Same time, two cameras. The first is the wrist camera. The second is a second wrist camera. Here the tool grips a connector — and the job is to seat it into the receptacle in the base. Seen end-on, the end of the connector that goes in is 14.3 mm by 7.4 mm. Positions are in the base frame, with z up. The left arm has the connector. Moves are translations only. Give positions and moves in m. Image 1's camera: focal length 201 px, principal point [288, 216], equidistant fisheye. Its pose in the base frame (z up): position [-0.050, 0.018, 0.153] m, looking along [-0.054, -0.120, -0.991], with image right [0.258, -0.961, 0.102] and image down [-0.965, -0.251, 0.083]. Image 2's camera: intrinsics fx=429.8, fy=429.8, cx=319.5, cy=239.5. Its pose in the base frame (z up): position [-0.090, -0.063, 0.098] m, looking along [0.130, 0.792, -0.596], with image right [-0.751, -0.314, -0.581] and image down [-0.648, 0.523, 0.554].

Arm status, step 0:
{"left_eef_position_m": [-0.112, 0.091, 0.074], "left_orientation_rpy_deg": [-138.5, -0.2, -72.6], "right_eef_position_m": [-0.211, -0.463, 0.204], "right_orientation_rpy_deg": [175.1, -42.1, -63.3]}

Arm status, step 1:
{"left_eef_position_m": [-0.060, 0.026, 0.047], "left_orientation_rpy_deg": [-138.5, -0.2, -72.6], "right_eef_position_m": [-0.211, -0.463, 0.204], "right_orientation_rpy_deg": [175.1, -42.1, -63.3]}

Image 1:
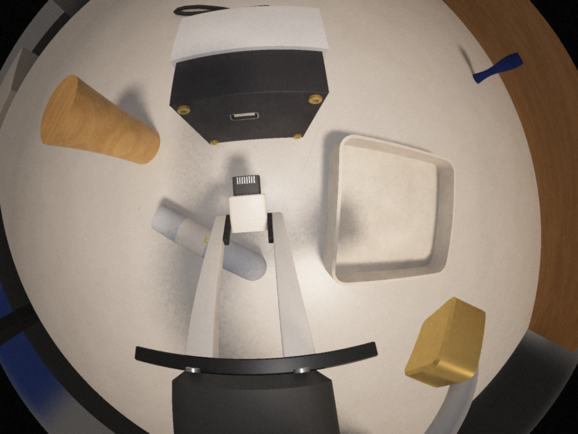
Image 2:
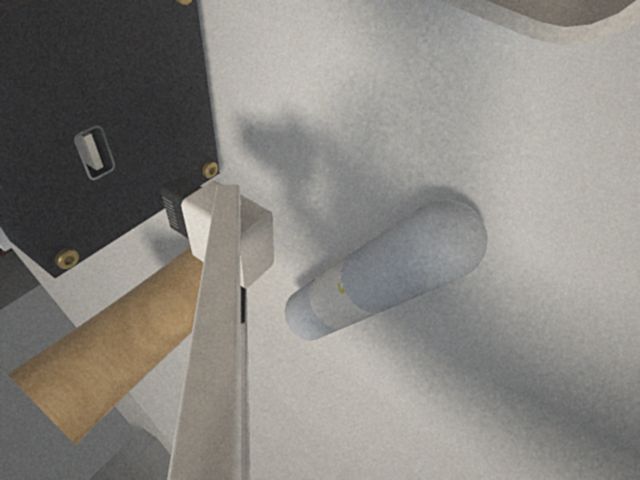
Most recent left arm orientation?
[-138.5, -0.2, -72.6]
